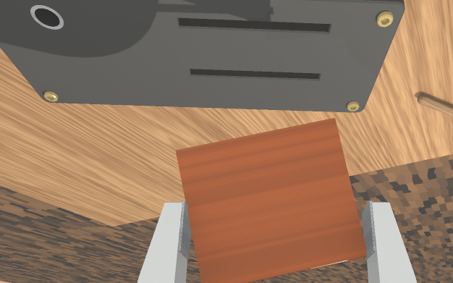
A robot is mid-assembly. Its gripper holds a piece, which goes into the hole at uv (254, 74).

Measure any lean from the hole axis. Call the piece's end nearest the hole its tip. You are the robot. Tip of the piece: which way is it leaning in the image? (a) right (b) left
b
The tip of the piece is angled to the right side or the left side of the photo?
It is angled to the left side.
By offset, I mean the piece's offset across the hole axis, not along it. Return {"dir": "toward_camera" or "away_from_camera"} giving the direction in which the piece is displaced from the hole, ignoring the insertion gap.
{"dir": "toward_camera"}
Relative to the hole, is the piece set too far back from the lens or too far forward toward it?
Too far forward toward the lens, 18 mm.
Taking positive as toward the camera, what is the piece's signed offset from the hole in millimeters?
+18 mm
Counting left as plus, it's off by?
-1 mm
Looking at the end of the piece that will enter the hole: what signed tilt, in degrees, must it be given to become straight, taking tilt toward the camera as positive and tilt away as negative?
-15°
